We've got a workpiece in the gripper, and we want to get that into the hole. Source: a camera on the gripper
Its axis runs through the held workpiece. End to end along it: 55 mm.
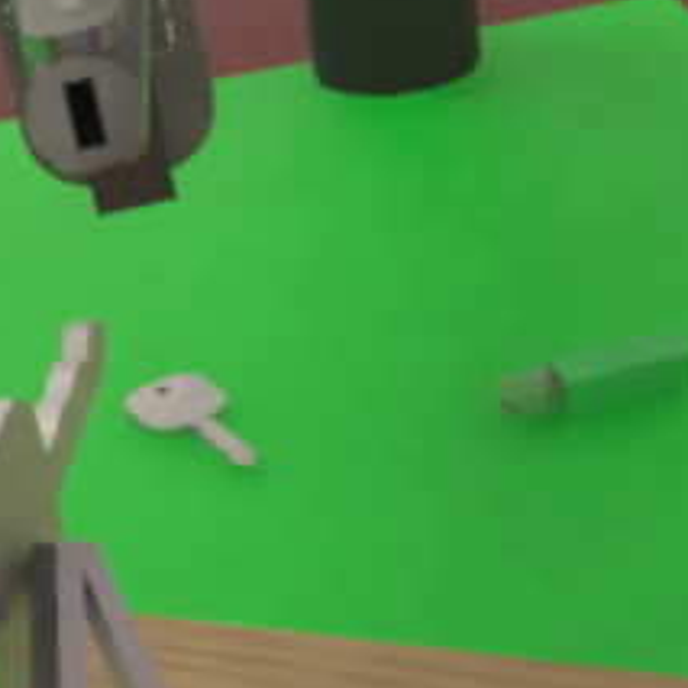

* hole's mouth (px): (85, 114)
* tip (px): (93, 328)
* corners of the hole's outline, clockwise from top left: (61, 83), (92, 76), (108, 144), (77, 151)
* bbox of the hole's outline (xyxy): [61, 76, 108, 151]
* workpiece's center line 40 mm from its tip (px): (8, 544)
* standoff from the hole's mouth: 6.0 mm
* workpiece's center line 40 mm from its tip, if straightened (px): (105, 515)
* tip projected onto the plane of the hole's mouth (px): (91, 306)
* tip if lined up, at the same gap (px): (86, 132)

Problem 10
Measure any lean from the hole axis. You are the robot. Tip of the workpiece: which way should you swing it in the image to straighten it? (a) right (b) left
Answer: b

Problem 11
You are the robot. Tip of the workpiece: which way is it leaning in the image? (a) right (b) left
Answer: a

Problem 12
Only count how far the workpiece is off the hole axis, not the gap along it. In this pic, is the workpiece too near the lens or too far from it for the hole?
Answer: Too far

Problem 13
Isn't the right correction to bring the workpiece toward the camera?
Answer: Yes

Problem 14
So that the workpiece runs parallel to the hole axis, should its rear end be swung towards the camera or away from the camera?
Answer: towards
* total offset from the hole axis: 23.3 mm
